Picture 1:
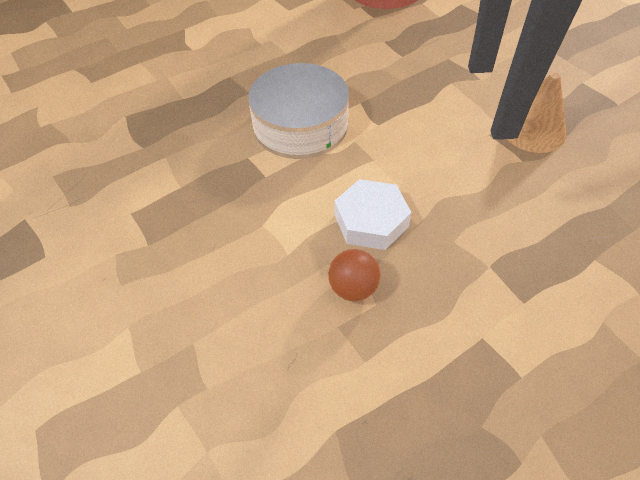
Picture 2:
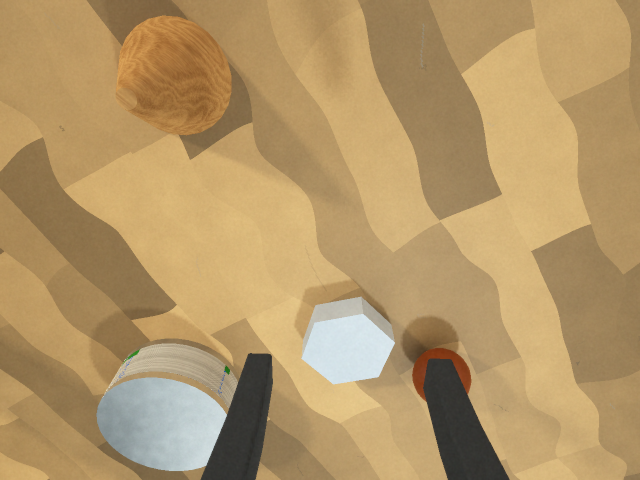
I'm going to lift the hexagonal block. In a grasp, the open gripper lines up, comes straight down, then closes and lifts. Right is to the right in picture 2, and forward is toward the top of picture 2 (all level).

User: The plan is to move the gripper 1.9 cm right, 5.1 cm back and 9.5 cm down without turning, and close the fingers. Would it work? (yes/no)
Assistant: no

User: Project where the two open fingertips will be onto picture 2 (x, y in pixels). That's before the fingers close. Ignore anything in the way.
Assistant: (326, 319) and (416, 322)

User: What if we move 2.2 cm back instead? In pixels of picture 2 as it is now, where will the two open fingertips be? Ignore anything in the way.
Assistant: (275, 413) and (419, 417)

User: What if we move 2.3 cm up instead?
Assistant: (263, 425) and (440, 430)

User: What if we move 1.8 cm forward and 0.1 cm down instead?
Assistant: (270, 328) and (430, 333)

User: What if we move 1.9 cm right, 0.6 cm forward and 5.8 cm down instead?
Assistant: (326, 271) and (442, 274)

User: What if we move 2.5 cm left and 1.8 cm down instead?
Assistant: (213, 335) and (350, 339)

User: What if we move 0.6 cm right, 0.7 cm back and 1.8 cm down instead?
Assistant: (293, 351) and (429, 355)
